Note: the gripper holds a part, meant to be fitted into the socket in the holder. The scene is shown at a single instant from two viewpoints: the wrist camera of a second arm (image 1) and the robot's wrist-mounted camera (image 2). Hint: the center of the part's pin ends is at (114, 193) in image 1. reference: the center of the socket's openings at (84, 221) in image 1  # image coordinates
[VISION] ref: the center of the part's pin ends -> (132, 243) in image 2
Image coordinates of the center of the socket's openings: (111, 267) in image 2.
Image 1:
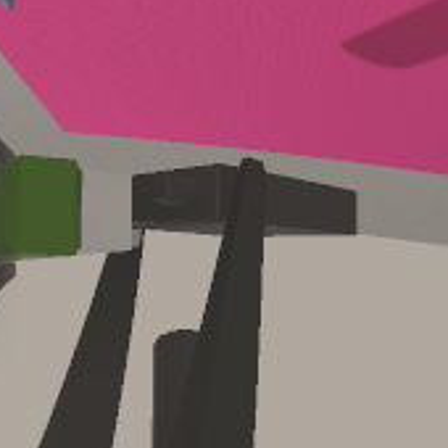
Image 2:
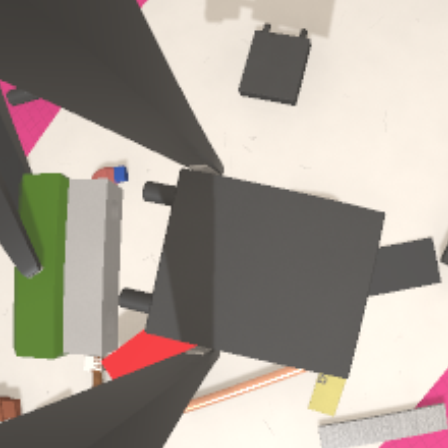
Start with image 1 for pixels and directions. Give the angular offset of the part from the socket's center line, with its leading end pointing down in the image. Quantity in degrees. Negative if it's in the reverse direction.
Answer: -1
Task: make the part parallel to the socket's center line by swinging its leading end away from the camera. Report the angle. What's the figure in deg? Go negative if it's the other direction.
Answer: 11
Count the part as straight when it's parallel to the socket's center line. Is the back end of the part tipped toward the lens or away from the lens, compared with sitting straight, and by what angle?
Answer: Away from the lens, 11°
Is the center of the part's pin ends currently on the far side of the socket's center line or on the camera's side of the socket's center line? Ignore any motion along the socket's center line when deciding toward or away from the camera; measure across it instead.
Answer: Camera's side
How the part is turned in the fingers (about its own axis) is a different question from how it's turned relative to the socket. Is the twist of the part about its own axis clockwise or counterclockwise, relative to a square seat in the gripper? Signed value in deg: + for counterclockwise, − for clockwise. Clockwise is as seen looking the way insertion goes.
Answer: -1
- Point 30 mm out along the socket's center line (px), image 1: (197, 228)
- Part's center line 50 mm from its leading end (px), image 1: (262, 212)
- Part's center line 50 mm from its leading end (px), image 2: (315, 284)
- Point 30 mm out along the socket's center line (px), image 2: (226, 270)
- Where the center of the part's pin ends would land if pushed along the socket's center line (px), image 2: (119, 243)
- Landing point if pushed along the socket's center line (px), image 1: (98, 192)
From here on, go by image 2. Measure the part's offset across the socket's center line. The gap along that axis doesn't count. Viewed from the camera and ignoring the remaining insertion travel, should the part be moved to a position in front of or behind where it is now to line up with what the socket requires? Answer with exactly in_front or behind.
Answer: in_front
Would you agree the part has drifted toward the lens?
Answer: No
